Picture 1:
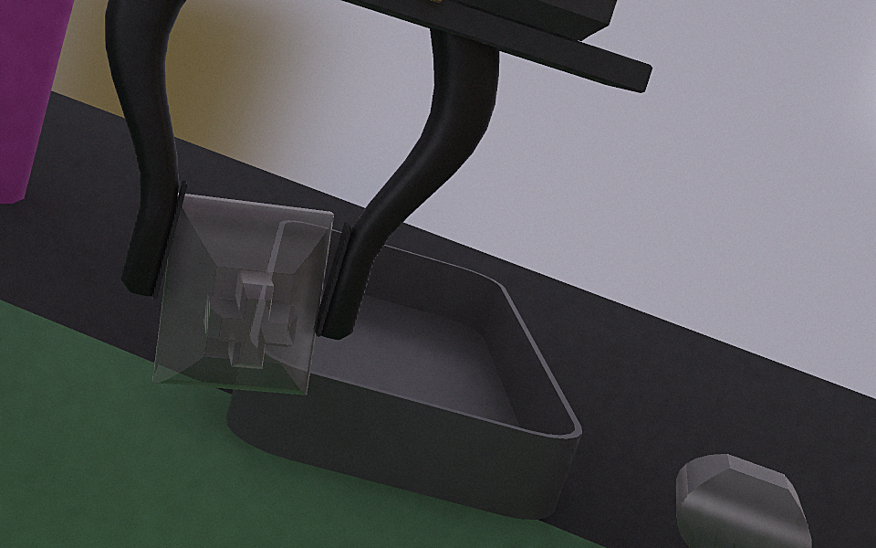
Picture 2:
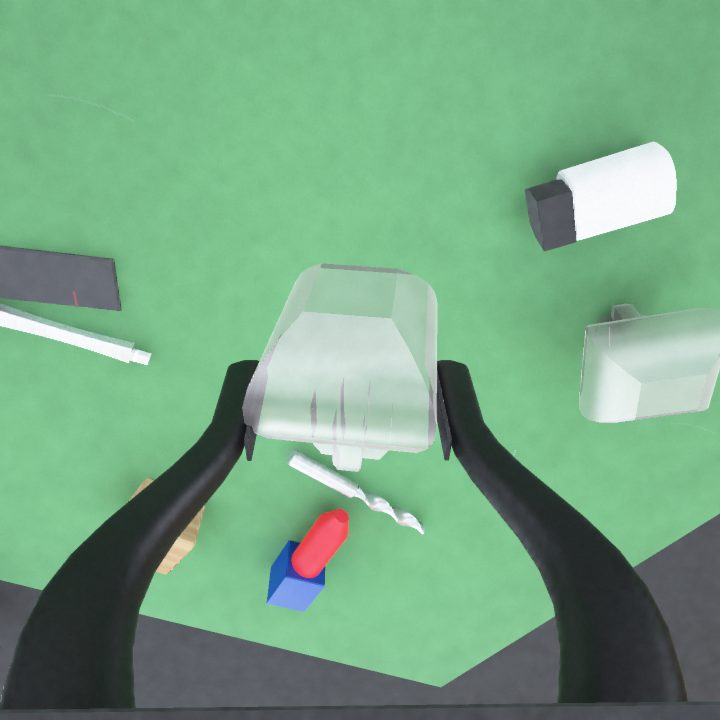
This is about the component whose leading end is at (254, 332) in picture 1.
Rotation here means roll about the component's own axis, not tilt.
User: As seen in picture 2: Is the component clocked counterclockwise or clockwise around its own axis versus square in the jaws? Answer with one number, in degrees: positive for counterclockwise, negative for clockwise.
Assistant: -8

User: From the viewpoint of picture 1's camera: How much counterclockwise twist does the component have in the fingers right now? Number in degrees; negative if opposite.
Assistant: 8

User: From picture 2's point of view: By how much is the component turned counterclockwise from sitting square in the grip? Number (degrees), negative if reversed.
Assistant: -8

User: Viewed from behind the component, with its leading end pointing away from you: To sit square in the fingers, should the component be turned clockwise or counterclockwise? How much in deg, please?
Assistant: Counterclockwise, 8 degrees
